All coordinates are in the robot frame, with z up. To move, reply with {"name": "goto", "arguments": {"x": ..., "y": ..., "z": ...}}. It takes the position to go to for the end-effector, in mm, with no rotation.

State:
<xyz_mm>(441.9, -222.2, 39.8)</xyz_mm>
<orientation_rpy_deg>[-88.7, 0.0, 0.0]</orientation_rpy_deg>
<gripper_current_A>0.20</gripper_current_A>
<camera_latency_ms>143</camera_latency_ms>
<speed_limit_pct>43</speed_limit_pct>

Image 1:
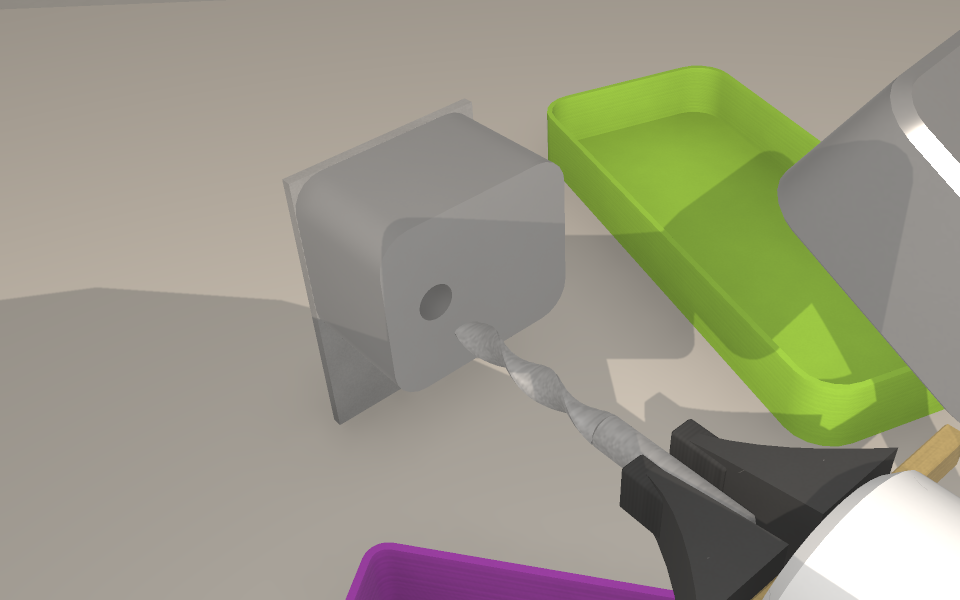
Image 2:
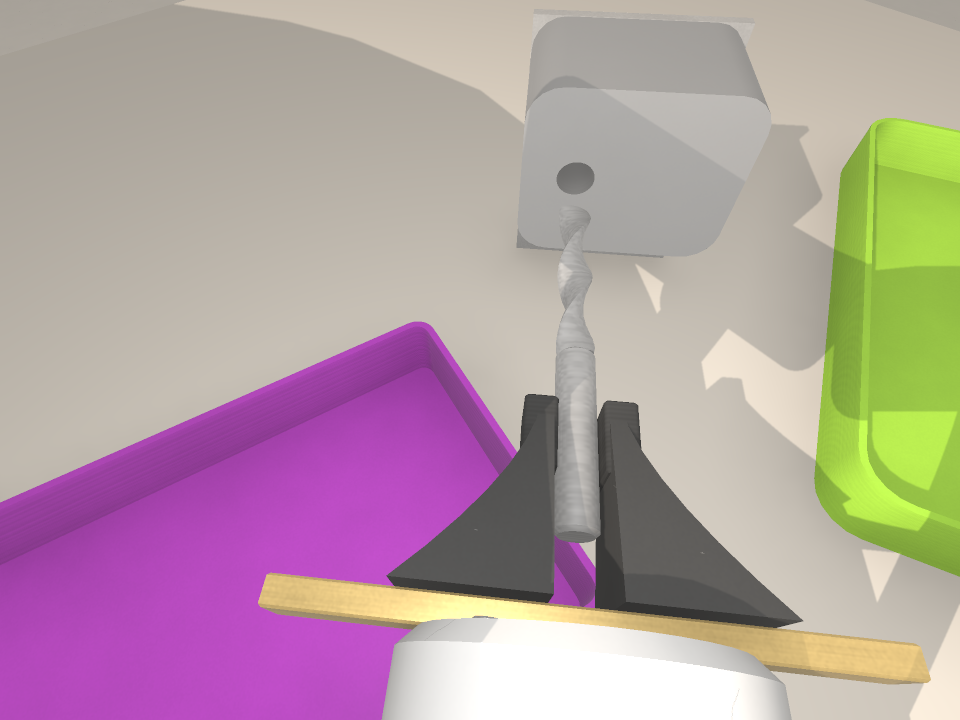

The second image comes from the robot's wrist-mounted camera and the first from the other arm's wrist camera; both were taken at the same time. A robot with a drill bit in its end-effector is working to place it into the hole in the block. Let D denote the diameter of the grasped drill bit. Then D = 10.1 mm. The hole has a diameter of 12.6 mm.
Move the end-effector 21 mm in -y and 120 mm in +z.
{"name": "goto", "arguments": {"x": 441.9, "y": -243.2, "z": 159.8}}
